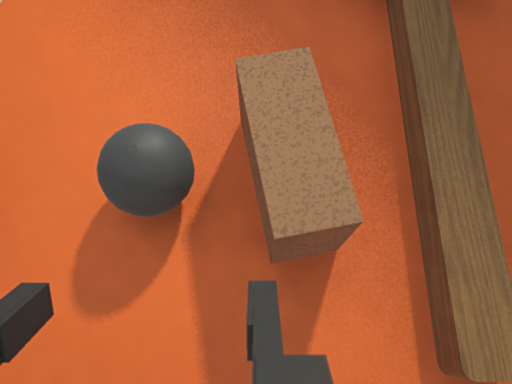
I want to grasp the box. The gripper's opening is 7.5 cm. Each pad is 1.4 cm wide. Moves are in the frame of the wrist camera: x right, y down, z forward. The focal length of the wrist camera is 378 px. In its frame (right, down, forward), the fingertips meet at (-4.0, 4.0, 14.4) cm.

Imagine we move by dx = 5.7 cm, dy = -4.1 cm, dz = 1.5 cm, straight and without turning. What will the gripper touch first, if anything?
The box

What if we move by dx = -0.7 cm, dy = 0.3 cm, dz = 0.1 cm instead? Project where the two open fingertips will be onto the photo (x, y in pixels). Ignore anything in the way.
(35, 305) and (230, 304)

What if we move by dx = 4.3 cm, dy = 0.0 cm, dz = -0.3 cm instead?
(162, 300) and (364, 299)

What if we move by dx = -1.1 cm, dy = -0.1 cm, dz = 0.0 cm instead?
(23, 294) and (219, 293)
